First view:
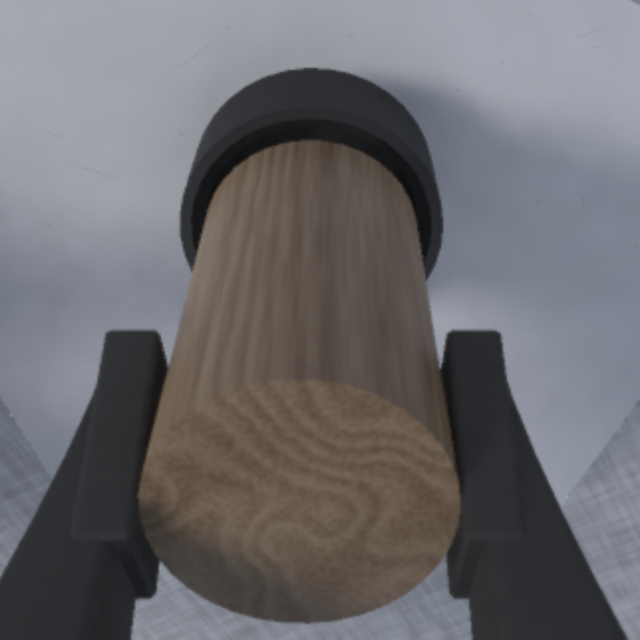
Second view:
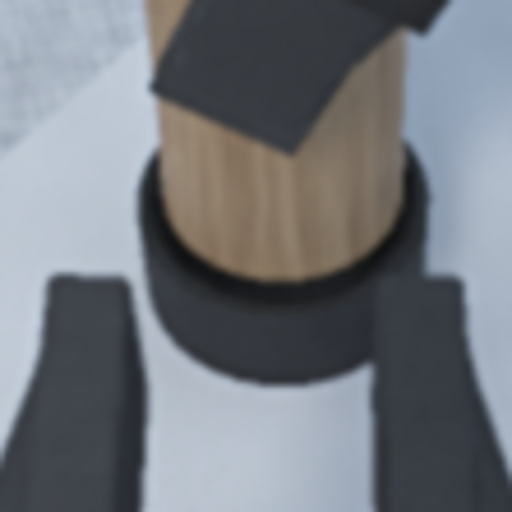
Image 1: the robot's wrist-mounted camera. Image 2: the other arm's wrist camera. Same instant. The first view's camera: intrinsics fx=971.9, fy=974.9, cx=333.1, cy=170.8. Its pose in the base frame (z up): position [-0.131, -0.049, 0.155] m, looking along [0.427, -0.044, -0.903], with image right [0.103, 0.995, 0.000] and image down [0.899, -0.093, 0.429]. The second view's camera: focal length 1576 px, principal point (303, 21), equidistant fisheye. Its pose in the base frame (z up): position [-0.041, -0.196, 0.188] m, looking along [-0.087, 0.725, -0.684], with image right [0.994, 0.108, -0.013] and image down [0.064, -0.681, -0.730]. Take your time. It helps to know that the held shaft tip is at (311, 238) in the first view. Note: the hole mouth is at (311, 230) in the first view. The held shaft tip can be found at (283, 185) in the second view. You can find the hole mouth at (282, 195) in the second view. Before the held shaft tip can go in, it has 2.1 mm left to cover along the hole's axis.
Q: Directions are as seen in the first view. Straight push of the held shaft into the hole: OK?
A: Yes. It's lined up and straight, so push it straight in.
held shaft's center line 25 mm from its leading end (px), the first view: (307, 335)
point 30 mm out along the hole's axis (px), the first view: (306, 348)
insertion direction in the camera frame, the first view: [0.00, -0.43, 0.90]
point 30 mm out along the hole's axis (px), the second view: (277, 34)
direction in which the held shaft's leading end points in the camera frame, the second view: [0.01, 0.73, 0.68]
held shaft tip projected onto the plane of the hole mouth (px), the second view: (283, 196)
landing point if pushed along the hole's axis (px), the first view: (311, 231)
